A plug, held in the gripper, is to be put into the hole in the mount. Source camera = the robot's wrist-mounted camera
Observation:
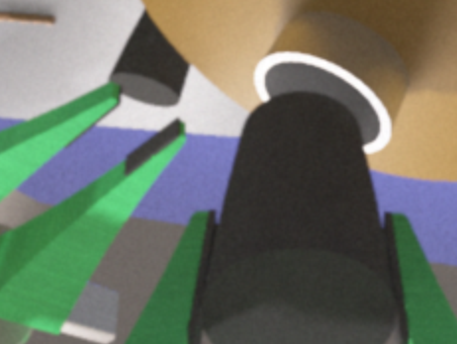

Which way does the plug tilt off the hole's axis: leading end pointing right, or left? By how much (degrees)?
Left, 19°
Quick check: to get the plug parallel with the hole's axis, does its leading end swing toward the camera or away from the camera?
Toward
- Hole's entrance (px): [320, 105]
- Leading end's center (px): [301, 139]
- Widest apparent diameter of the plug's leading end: 121 px
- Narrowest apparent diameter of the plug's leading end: 93 px
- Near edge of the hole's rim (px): [337, 73]
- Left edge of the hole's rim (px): [263, 73]
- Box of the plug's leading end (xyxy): [240, 91, 361, 183]
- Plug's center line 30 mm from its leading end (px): [299, 266]
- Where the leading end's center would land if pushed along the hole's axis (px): [320, 102]
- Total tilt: 30°
